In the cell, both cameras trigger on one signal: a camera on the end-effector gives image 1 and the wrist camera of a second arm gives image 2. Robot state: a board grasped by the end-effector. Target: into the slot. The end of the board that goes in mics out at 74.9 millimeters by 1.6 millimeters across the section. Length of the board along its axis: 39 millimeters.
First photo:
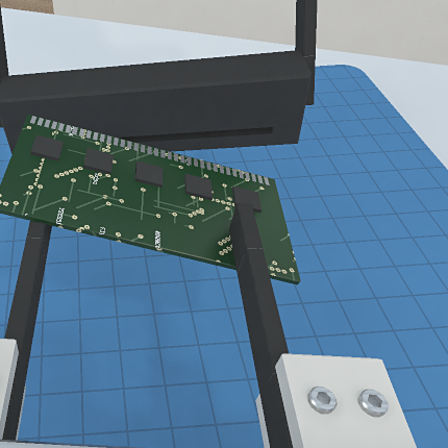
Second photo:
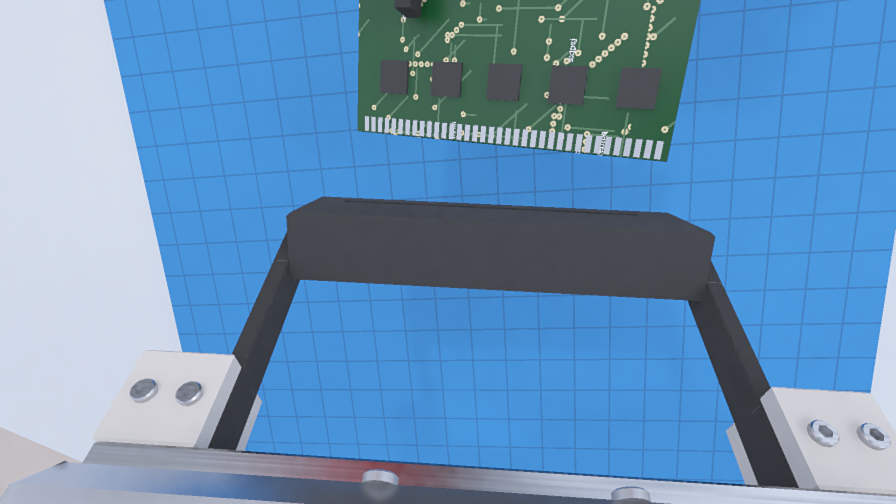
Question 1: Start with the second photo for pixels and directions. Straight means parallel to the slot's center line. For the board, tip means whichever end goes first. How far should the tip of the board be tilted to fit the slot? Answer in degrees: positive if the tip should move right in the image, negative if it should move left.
+2°
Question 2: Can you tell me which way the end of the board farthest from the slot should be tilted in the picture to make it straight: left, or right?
Left
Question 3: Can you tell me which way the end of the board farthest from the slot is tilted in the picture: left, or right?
Right
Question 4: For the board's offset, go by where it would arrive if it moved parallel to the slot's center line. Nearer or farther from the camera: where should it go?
farther
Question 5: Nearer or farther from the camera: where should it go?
farther
